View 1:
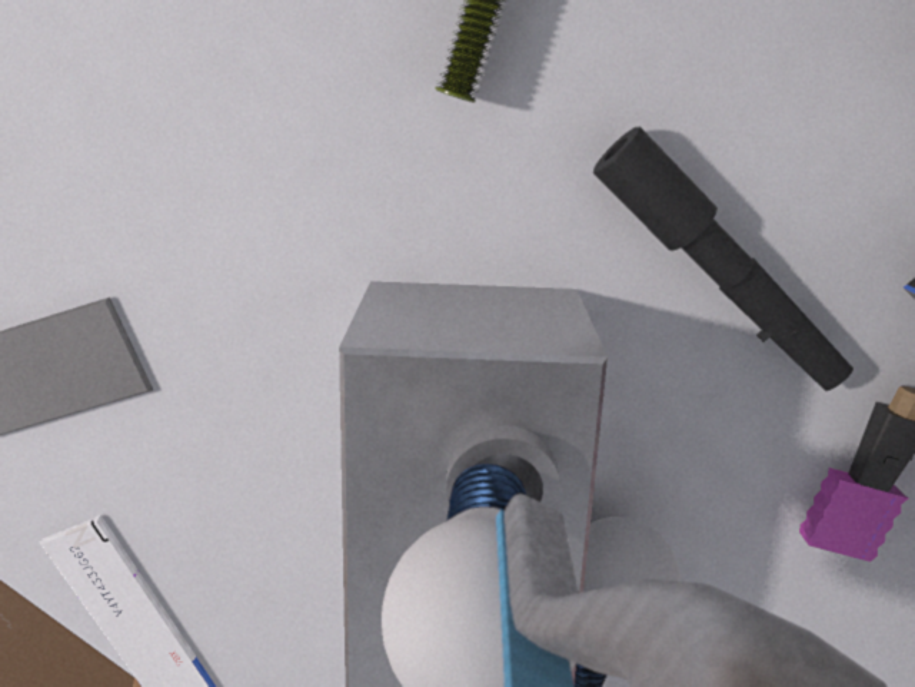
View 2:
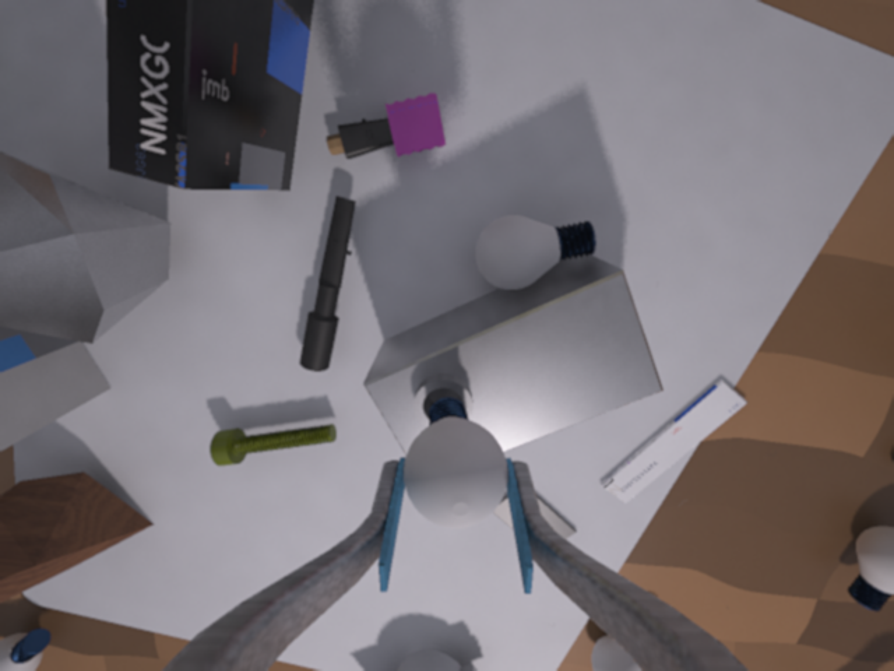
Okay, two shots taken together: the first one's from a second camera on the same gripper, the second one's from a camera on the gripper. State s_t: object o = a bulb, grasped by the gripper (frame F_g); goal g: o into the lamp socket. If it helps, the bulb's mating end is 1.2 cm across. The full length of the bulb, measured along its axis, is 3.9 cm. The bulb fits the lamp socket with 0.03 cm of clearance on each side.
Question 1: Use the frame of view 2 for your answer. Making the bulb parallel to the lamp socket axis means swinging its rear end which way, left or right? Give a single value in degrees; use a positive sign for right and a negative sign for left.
-5.0

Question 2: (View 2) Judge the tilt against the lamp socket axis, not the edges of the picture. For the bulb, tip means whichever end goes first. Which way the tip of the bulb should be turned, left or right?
It should be turned to the right.

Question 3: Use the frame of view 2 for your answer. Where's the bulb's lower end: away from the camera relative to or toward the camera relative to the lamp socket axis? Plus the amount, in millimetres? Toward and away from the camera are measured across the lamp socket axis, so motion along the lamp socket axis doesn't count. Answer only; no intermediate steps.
Away, 2 mm

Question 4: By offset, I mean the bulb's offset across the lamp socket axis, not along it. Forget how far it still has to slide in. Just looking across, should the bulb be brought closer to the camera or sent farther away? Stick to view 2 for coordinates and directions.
closer

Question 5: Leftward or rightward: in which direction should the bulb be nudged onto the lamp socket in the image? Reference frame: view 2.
Leftward
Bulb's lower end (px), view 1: (487, 493)
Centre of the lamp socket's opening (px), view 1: (503, 490)
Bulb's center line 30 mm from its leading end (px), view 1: (481, 636)
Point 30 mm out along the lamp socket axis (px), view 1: (512, 616)
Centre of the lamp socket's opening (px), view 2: (443, 406)
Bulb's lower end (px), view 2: (447, 413)
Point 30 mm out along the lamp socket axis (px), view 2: (439, 470)
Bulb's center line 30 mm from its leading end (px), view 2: (456, 479)
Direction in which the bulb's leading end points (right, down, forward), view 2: [-0.07, -0.34, 0.94]
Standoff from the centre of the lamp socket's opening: 1 mm
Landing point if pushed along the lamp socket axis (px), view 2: (447, 412)
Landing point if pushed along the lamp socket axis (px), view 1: (487, 491)

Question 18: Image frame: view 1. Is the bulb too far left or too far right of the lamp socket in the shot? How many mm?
Left, 2 mm

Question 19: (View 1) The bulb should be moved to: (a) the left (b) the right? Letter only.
b
